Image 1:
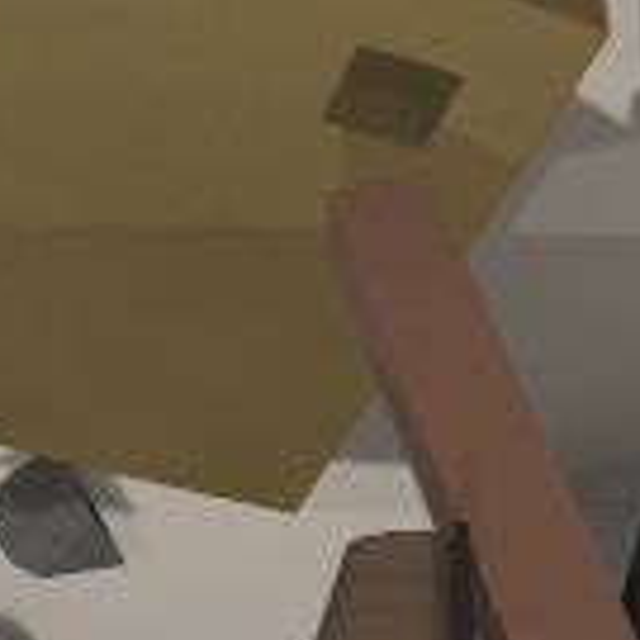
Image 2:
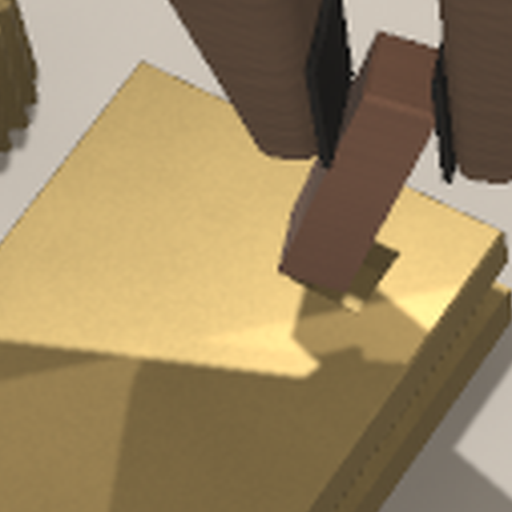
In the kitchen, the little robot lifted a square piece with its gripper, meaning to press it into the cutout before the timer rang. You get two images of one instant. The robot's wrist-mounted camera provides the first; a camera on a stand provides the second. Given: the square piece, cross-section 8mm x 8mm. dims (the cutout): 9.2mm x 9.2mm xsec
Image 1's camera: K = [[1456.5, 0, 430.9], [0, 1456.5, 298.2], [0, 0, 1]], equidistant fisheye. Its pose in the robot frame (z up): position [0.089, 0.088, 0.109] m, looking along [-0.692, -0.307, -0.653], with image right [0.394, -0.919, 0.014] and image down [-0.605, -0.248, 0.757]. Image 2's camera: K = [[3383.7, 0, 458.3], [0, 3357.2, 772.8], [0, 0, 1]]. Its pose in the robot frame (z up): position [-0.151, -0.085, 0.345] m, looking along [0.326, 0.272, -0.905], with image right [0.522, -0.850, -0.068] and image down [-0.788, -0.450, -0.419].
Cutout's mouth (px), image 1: (391, 100)
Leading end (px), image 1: (372, 209)
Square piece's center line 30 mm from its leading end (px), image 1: (509, 530)
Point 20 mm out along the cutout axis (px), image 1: (390, 281)
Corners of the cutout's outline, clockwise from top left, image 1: (360, 44), (465, 77), (421, 152), (320, 123)
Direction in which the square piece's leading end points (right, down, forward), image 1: [-0.34, -0.78, 0.52]
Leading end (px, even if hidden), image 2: (317, 252)
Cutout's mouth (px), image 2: (344, 266)
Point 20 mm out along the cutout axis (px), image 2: (326, 165)
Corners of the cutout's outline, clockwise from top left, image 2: (332, 220), (399, 252), (357, 311), (290, 279)
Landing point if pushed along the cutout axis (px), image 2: (325, 294)
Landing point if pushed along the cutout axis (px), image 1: (374, 136)
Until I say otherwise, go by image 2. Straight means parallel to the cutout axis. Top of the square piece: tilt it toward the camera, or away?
Away
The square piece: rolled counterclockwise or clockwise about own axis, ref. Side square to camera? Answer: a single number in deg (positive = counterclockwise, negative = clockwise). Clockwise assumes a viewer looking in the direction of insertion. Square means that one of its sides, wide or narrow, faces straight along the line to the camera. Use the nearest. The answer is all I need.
13
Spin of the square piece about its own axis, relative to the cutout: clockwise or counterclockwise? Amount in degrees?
Counterclockwise, 21°
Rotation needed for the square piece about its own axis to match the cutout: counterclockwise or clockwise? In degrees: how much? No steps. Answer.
Clockwise, 21°
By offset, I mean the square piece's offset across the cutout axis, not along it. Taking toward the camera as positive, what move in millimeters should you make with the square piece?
-3 mm
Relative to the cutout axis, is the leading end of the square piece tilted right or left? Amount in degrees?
Left, 16°
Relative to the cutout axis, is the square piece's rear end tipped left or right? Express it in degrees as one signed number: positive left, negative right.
-16
